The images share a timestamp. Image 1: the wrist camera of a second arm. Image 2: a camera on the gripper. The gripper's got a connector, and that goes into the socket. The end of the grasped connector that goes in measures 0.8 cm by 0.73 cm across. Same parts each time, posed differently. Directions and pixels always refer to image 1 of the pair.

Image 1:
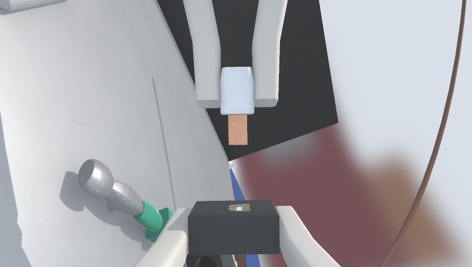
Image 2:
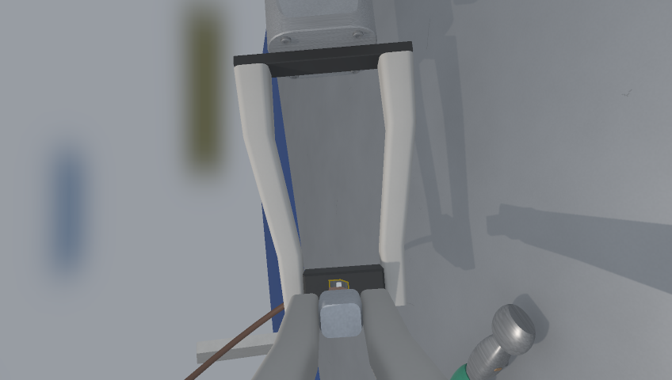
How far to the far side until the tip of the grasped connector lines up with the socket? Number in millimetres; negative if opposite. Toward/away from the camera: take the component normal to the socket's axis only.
2.4

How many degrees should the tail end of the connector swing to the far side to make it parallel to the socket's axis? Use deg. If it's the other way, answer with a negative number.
0.0

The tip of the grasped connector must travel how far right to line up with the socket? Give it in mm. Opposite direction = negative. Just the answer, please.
0.0

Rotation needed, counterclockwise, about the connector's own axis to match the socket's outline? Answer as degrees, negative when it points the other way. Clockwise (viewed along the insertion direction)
0.0
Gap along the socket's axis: 26.5 mm

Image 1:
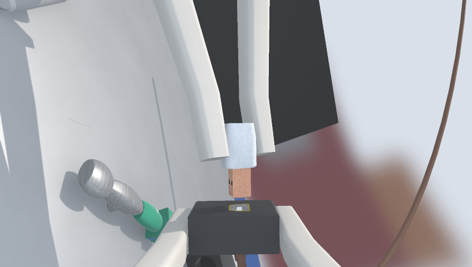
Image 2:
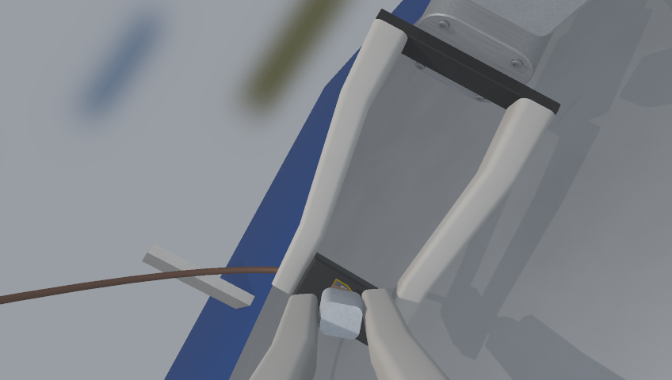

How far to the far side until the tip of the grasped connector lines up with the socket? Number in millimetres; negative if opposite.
0.0

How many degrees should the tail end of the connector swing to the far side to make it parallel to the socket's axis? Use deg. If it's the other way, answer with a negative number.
0.0

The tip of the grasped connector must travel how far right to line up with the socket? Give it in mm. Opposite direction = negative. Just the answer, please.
-0.1

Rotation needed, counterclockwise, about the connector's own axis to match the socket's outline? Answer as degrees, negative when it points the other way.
-19.8
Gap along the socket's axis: 5.1 mm
